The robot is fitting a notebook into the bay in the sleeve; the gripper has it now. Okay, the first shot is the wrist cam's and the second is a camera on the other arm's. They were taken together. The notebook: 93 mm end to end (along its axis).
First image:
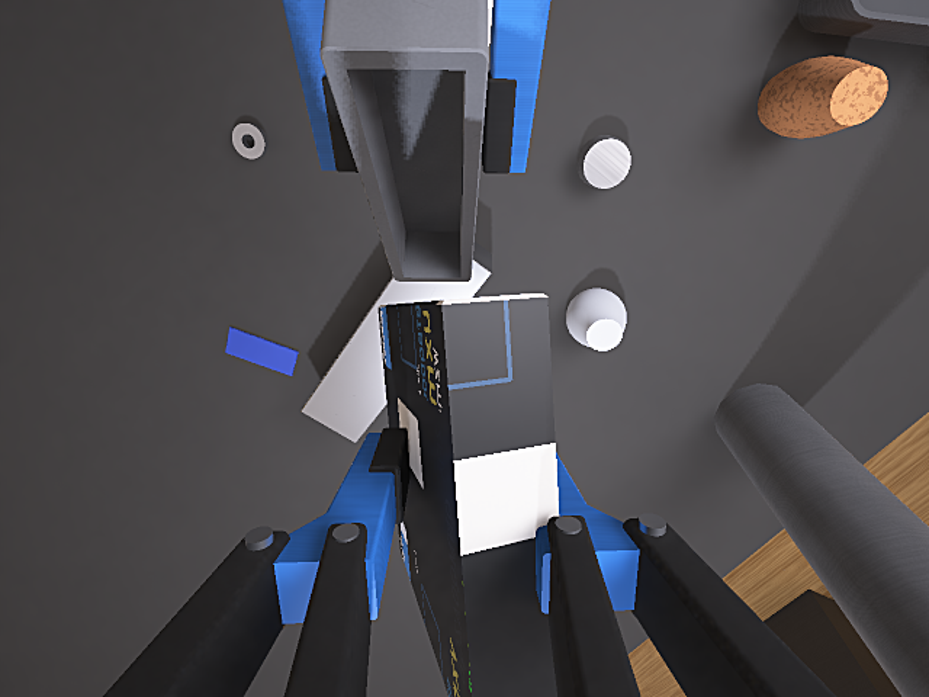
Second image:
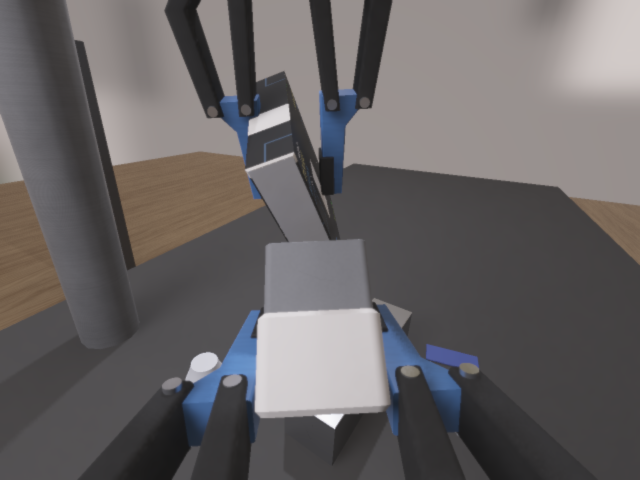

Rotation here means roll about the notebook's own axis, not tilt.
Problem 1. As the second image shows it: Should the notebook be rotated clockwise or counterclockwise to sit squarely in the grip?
Clockwise

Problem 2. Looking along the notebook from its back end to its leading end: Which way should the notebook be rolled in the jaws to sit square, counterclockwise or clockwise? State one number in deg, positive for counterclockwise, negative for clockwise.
+16.0
